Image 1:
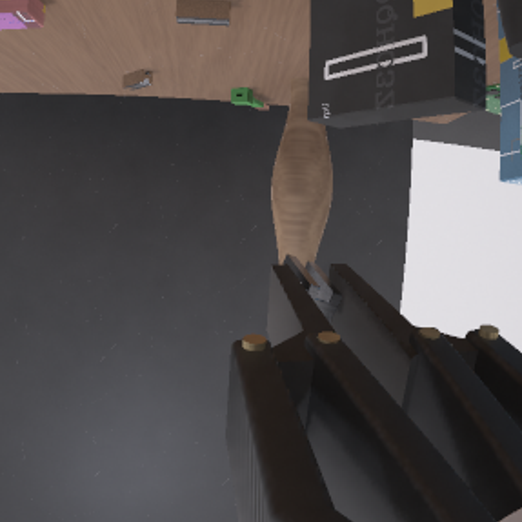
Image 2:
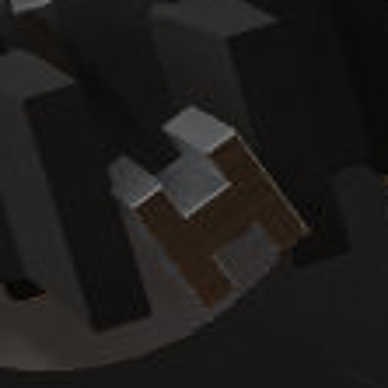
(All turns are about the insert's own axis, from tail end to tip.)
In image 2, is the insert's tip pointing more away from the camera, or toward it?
Toward

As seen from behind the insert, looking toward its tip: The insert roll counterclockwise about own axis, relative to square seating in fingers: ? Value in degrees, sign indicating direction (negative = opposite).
-19
